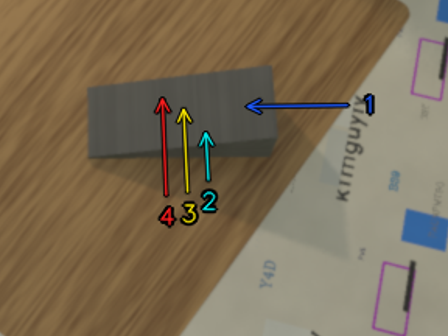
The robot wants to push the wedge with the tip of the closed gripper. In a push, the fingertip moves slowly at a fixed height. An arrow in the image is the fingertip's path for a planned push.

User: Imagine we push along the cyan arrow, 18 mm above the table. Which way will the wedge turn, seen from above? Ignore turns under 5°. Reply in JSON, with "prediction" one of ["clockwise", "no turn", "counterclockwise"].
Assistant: {"prediction": "no turn"}
